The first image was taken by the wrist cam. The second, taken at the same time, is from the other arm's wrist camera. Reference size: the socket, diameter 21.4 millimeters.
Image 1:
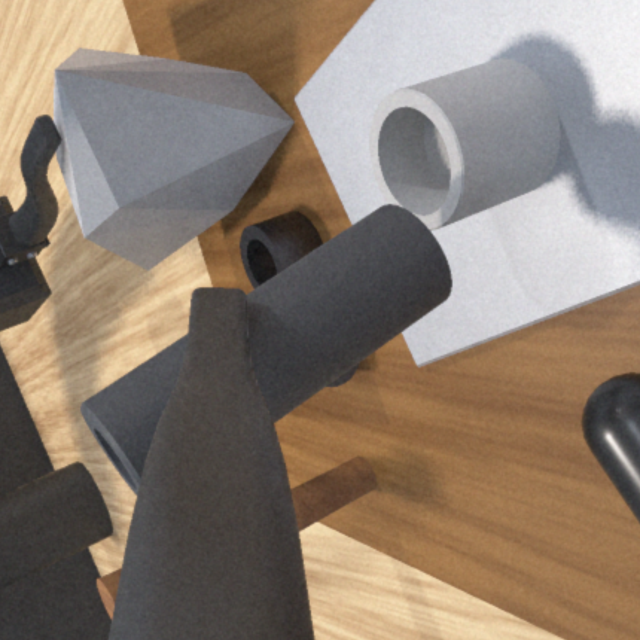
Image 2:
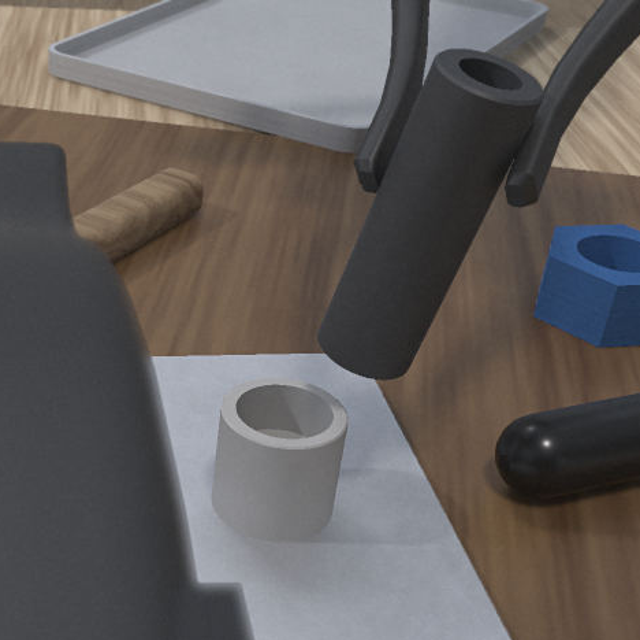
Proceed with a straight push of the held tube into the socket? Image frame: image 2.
No. Tilt the held tube's tail end 12° to the left and 4° further from the camera, pivoting on its tip. Shift the held tube 14.7 mm to the left and 9.9 mm nearer to the camera. Then push it straight in.
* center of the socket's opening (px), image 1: (412, 162)
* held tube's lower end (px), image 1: (411, 255)
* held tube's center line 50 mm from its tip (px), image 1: (191, 406)
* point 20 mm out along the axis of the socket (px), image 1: (330, 191)
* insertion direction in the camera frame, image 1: [0.83, -0.38, 0.41]
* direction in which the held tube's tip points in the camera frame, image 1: [0.79, -0.55, 0.28]
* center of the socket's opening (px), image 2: (284, 410)
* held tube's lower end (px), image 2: (363, 348)
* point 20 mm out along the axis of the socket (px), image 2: (295, 332)
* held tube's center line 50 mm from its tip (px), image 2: (456, 147)
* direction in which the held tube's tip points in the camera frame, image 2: [-0.21, 0.75, 0.63]
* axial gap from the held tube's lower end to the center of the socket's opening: 12.9 mm
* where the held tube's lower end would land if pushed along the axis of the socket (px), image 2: (354, 397)
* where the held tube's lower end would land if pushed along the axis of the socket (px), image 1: (462, 233)
